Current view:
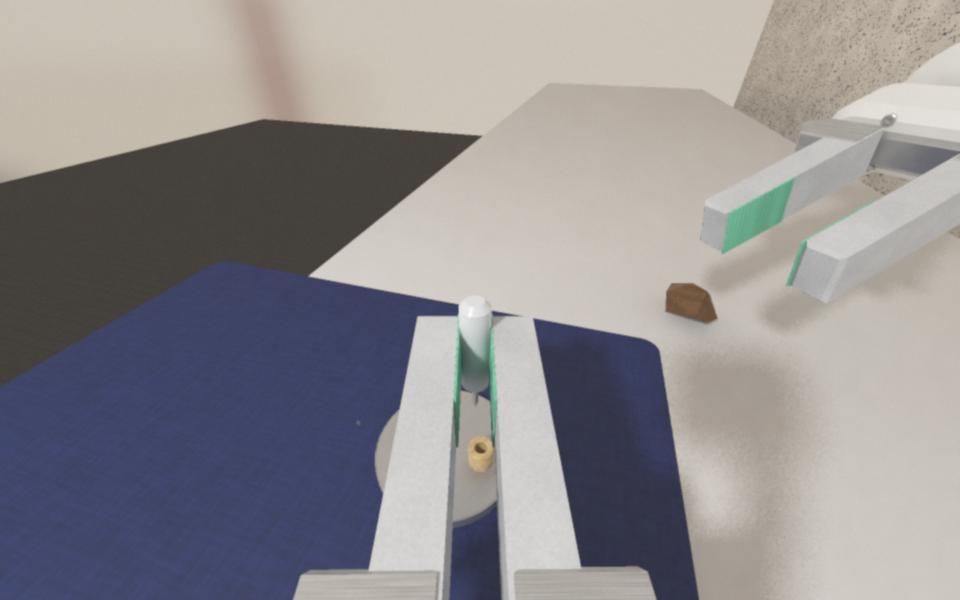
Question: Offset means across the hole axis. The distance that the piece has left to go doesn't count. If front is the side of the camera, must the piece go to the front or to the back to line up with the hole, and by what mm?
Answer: To the front, 1.0 mm.

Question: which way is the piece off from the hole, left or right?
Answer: left
